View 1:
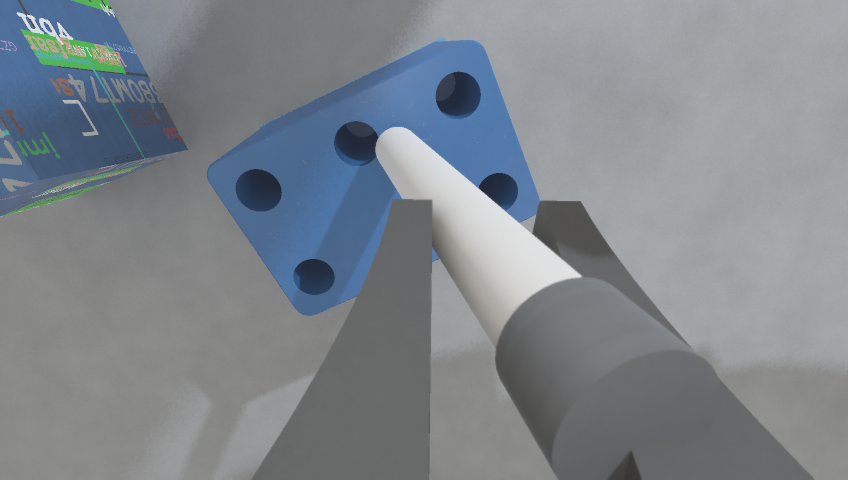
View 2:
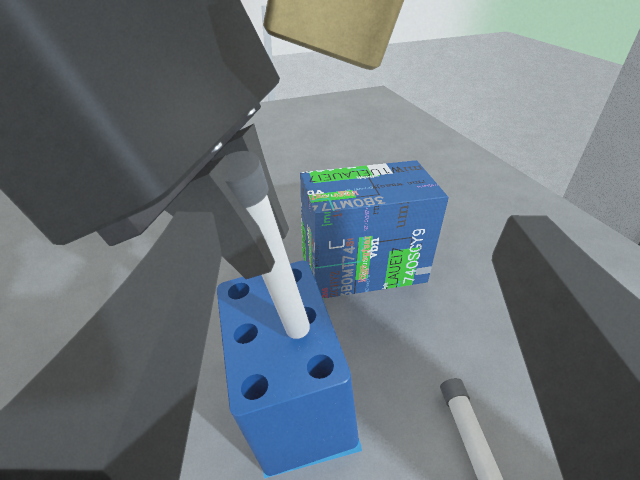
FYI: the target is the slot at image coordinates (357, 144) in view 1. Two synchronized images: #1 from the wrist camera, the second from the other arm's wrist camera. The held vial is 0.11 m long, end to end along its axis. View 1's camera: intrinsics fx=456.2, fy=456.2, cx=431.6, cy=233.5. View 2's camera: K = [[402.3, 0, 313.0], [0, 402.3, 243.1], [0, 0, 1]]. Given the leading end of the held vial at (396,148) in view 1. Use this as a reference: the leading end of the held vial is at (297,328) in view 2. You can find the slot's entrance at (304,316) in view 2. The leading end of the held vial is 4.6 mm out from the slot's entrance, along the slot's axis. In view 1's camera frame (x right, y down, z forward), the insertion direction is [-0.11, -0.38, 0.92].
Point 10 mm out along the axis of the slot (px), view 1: (355,151)
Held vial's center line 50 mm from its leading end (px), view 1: (442,201)
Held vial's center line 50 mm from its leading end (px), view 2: (277,273)
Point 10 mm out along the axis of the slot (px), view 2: (301,304)
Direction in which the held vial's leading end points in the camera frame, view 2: [0.16, 0.65, 0.75]
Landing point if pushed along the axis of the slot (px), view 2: (299,333)
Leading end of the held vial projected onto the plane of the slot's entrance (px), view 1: (396,145)
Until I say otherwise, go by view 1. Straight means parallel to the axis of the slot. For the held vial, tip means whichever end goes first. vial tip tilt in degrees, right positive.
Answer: -8
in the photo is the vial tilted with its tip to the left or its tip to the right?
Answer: left
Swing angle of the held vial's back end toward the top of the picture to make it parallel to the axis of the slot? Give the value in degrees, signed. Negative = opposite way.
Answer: 0
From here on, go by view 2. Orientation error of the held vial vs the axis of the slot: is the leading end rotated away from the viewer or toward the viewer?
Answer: Away
